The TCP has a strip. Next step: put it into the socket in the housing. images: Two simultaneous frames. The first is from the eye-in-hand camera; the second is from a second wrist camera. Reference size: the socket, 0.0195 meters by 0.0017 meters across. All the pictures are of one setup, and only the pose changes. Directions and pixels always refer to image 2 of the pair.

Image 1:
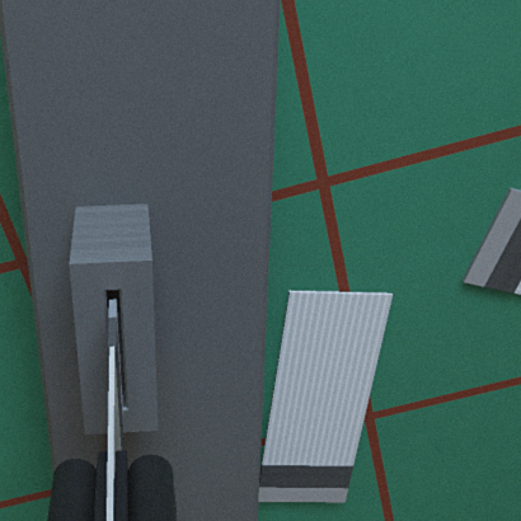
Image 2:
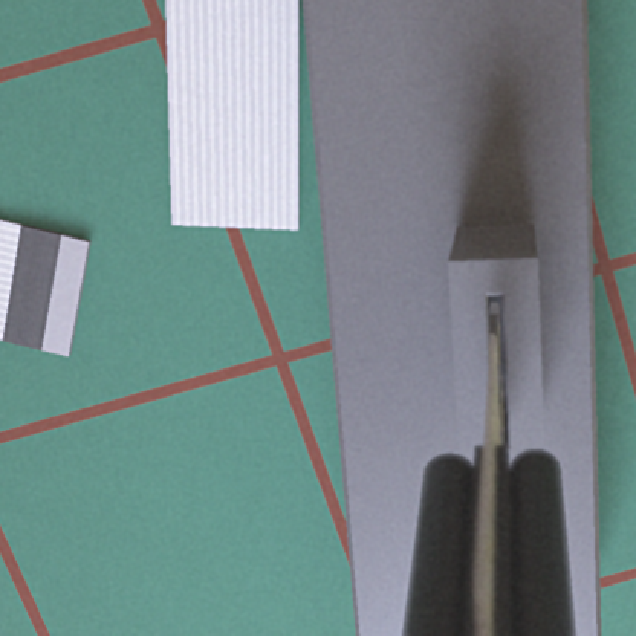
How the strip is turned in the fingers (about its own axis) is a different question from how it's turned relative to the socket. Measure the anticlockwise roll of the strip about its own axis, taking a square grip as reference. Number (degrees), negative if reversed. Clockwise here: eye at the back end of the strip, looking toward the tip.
0
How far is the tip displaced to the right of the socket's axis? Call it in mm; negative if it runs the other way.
0.0
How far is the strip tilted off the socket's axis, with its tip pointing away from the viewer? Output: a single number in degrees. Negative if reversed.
0
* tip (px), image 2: (498, 377)

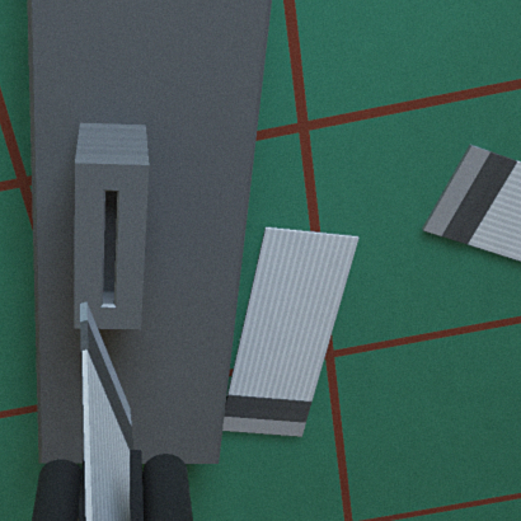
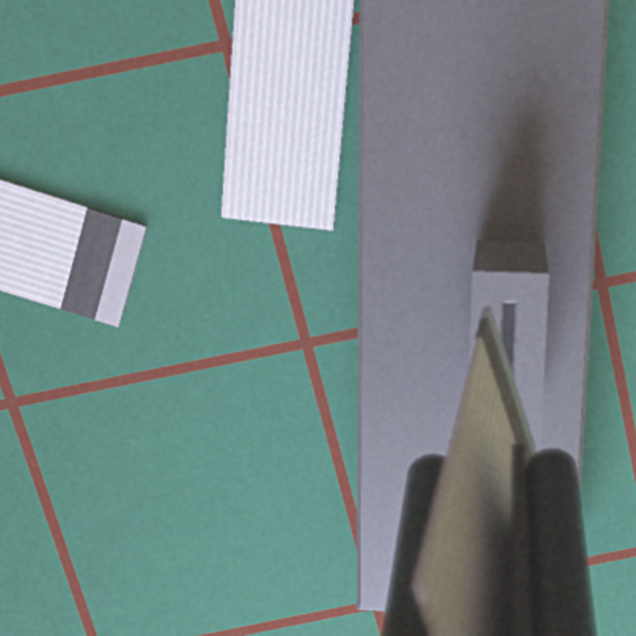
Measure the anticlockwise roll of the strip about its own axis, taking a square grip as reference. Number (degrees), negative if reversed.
15
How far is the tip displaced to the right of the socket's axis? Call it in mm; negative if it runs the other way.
0.4
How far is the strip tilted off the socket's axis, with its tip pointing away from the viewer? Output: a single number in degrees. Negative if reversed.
0
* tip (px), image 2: (509, 378)

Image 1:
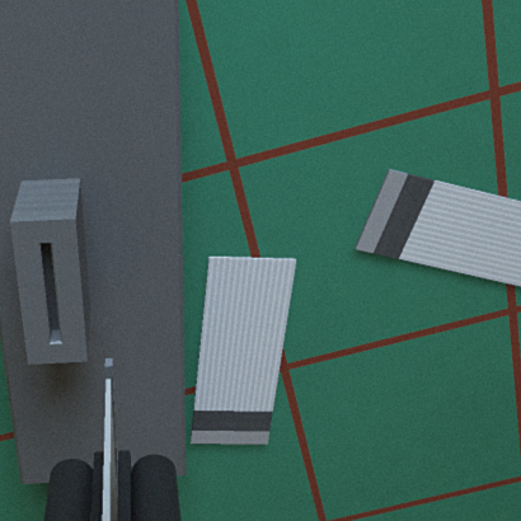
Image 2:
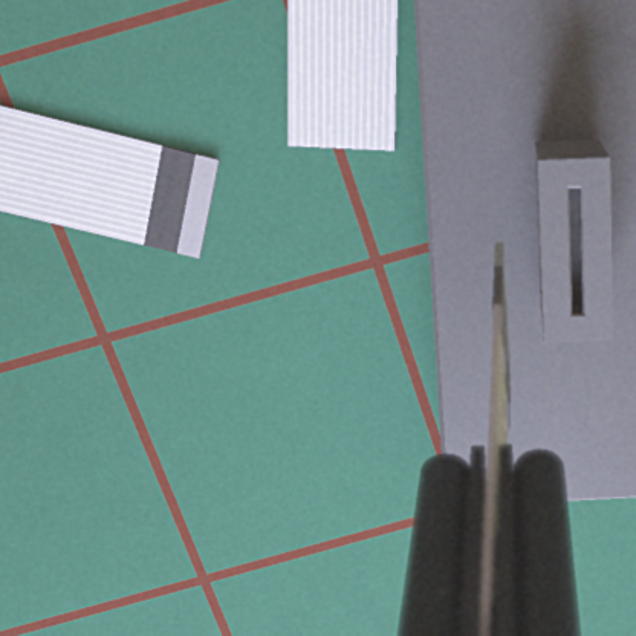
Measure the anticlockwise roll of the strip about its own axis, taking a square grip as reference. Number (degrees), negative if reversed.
0
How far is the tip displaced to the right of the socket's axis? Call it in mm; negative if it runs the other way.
-10.2
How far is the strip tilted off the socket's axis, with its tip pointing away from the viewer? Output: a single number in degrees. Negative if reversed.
-22
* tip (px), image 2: (503, 307)

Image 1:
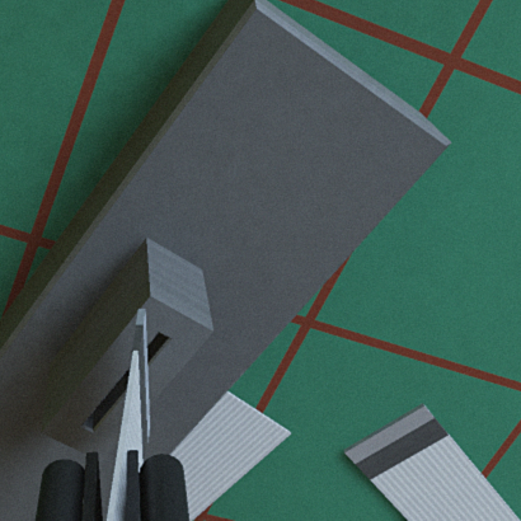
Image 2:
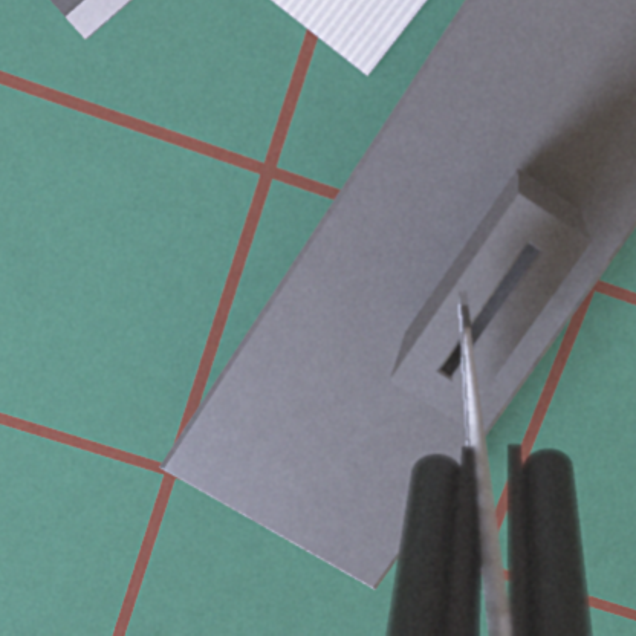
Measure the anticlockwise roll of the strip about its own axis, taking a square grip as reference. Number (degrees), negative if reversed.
0
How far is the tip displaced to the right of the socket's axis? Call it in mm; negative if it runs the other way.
-2.1
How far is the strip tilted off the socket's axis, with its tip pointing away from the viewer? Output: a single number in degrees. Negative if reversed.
-3
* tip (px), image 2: (466, 364)

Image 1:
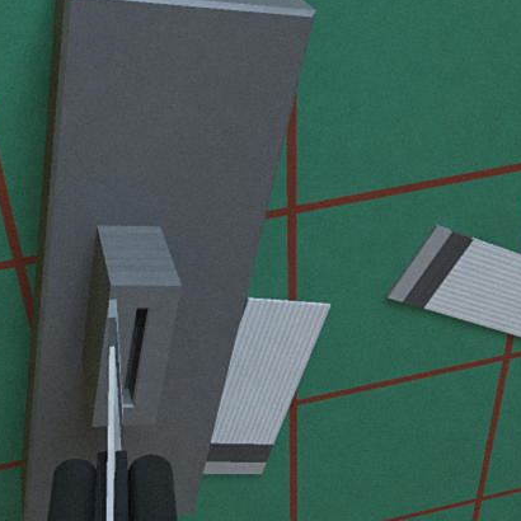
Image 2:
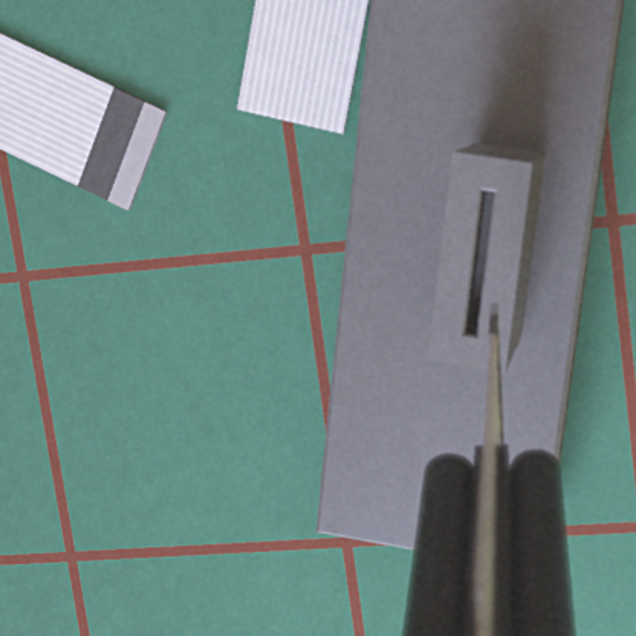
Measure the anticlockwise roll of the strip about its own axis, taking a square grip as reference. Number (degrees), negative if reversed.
0
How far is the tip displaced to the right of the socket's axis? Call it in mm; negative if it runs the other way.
4.3
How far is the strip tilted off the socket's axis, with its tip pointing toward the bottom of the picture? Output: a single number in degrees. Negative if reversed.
-5
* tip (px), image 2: (498, 377)

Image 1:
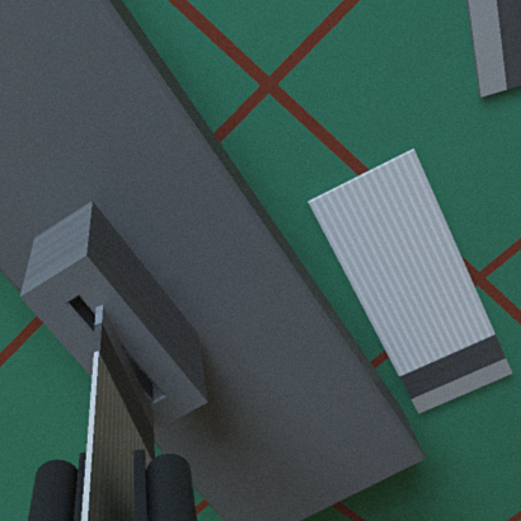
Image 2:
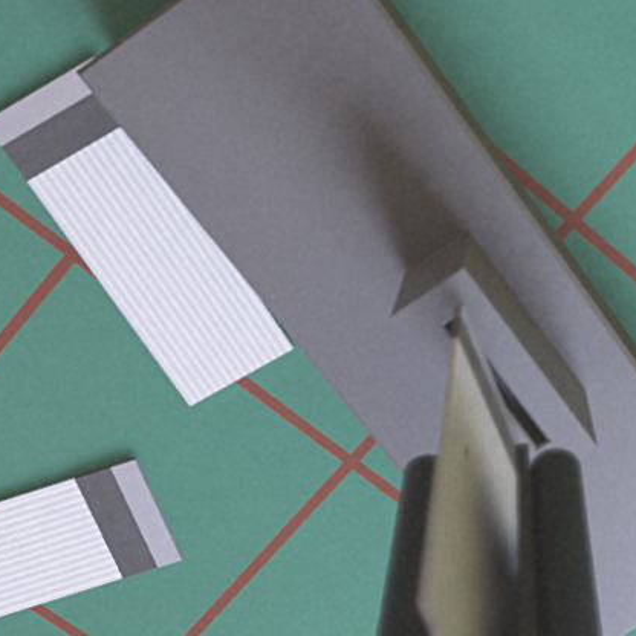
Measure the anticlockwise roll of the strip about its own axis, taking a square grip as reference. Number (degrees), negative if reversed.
19
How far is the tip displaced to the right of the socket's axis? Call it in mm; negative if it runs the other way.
-1.1
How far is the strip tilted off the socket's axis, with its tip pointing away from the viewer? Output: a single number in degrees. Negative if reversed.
0
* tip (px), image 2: (487, 373)
